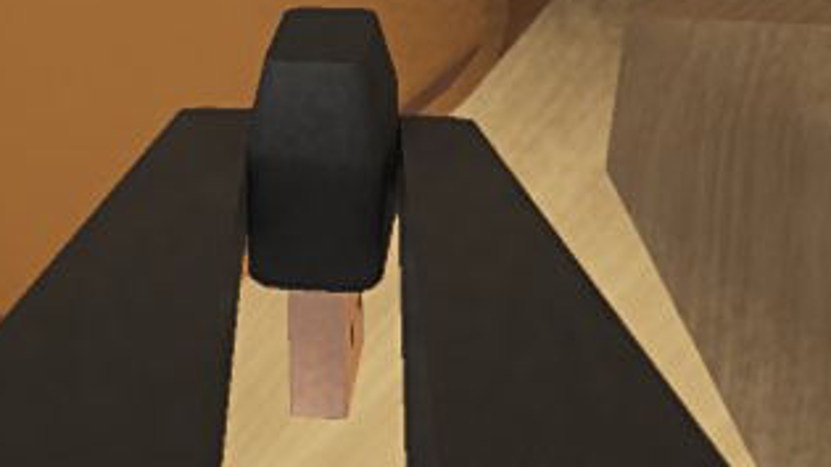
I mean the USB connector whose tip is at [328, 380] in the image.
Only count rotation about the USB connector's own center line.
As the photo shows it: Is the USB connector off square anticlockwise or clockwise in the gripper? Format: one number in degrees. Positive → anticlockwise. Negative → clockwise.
-6
